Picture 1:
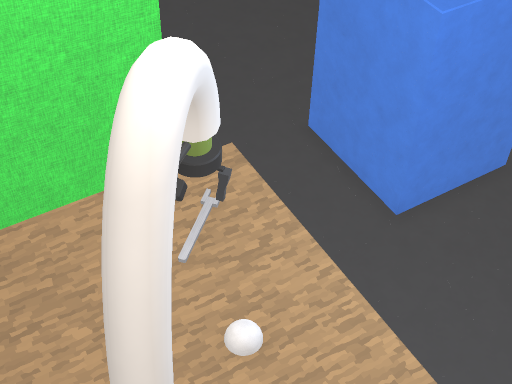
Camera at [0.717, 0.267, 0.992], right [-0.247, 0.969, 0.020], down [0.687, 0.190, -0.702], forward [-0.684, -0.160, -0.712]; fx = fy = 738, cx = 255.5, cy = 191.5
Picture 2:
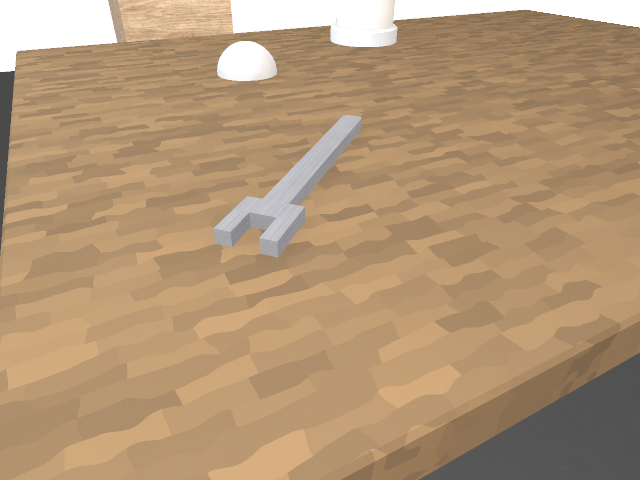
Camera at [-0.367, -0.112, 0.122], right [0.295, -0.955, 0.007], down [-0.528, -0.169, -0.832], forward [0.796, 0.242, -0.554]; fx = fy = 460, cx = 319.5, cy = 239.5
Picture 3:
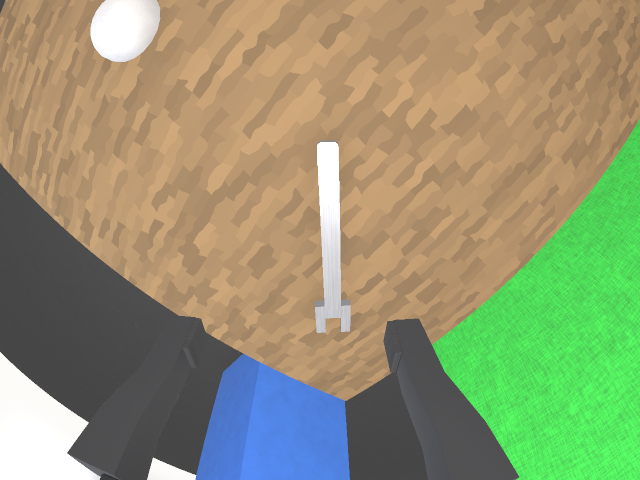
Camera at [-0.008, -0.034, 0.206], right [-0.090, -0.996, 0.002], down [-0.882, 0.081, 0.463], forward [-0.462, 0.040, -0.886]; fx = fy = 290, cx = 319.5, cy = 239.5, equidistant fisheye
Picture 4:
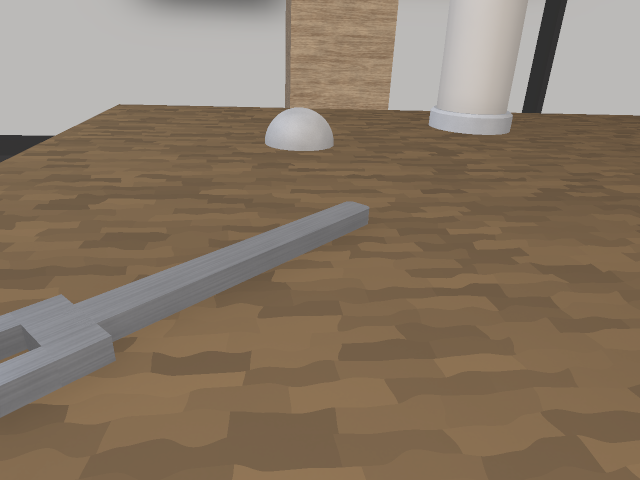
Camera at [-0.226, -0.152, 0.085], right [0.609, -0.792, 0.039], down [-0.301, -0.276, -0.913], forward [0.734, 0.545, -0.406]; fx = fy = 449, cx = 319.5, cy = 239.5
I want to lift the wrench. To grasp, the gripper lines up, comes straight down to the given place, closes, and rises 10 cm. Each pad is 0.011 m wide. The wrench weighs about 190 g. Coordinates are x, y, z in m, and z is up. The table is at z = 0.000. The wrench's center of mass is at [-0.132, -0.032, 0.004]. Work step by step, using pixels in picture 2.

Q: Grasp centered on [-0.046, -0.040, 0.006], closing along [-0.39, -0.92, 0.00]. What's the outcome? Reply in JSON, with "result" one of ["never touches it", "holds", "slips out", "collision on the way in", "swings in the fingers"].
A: Open fingertips: [319, 114] and [394, 135]
Their height above the table: 0.006 m
Way in: clear.
The fingers overlap it by 0.003 m from their tips.
Width at the pads: 0.017 m
Once gripped, the pads press on it about 10° from head-on.
Weight: about 190 g
Center of mass: [307, 172], 0.088 m horizontally from the middle of where it's gripped
That's more twist than the pads can resist.
Answer: {"result": "swings in the fingers"}
